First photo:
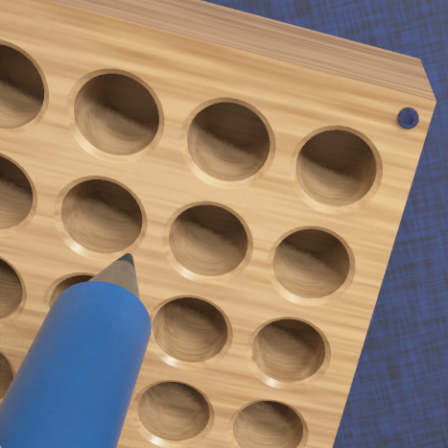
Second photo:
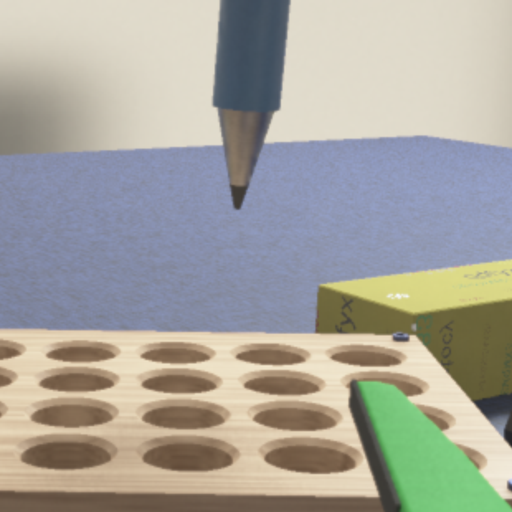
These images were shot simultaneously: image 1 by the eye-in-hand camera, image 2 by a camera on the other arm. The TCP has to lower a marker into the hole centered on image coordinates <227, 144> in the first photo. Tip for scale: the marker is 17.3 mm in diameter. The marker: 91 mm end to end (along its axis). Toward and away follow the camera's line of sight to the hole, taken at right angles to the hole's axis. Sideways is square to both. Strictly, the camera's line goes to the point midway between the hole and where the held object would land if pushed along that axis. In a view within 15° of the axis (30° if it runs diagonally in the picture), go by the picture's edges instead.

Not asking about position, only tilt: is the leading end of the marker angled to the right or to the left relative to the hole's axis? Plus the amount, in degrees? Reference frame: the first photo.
3° left
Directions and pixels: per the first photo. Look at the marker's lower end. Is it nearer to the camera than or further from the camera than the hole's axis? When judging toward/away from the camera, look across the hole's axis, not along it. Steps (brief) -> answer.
The first photo: leading end at (128,256), hole at (227,144)
The second photo: leading end at (237,208), hole at (270,354)
Let g be the gap along the axis, d the offset away from the first photo's camera, and s the offset to the right in the first photo
s ≈ -9.0 mm
In the first photo it looks 28.4 mm out along the axis: 0.32 g + 0.95 d + 0.06 s = 28.4
In the second photo it looks 37.4 mm out along the axis: 0.96 g - 0.27 d - 0.03 s = 37.4
Solving: g = 43.2 mm, d = 15.9 mm
Final answer: Further
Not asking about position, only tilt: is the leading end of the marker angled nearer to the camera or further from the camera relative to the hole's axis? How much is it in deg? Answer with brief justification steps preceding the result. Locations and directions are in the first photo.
If it were straight, the marker would be seen about 28° from end-on
It's seen about 29° from end-on
Its back end leans 29 - 28 = 1° further from the camera, so its leading end points nearer to the camera
Final answer: 1° nearer
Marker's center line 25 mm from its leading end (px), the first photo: (101,321)
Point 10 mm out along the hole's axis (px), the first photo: (222,157)
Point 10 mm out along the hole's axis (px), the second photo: (272,319)
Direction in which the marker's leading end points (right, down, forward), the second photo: [-0.05, 0.94, 0.34]
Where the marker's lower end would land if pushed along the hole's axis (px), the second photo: (230,366)
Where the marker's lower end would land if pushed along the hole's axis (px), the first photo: (167,184)
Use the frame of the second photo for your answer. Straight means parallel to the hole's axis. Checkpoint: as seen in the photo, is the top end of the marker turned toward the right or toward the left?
right
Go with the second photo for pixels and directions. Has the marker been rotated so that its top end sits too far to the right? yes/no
yes
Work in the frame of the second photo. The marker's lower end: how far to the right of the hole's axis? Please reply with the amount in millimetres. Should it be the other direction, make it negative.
-10.9
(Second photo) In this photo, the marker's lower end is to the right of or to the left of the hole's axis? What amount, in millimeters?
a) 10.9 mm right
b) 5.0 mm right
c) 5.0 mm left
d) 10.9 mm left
d
